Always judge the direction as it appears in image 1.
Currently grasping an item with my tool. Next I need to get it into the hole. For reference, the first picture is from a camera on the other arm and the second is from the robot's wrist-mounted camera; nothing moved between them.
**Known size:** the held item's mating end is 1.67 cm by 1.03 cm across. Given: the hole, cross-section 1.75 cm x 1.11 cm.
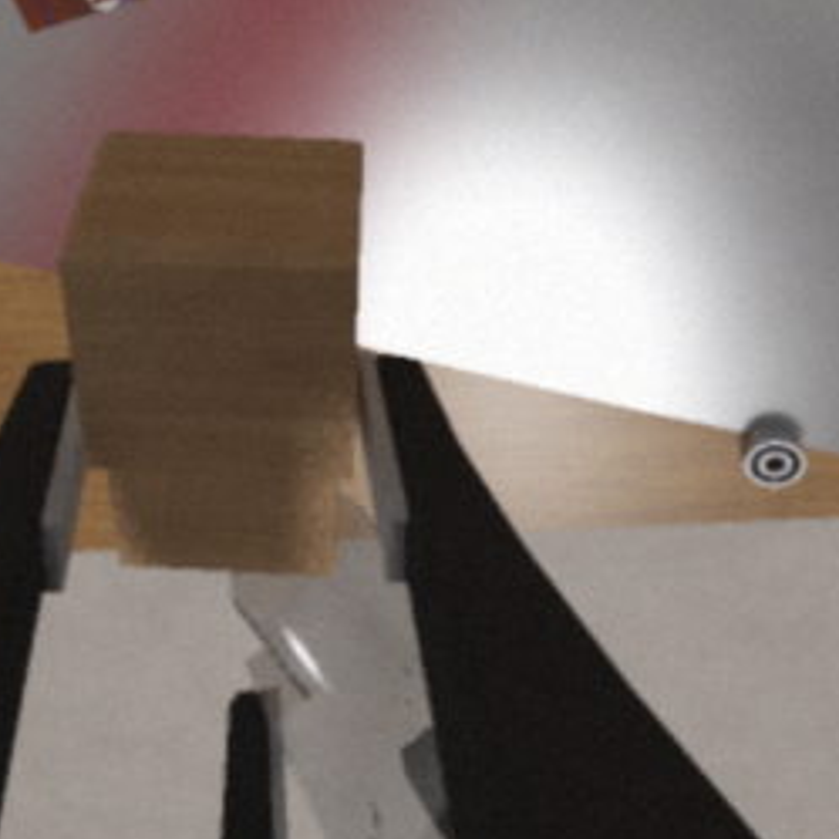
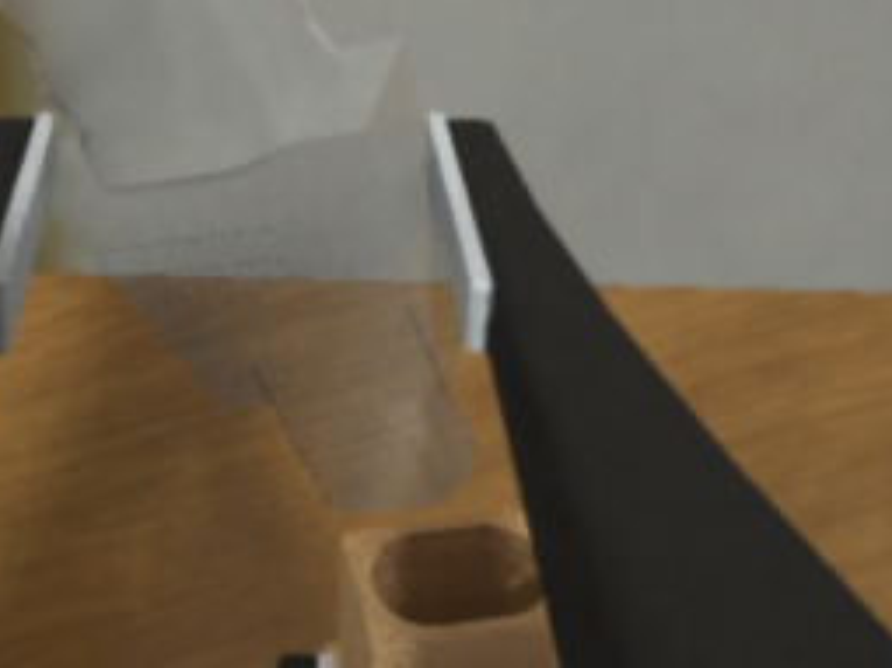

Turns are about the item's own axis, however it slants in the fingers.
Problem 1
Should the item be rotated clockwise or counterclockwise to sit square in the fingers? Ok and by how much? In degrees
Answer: Clockwise, 22°
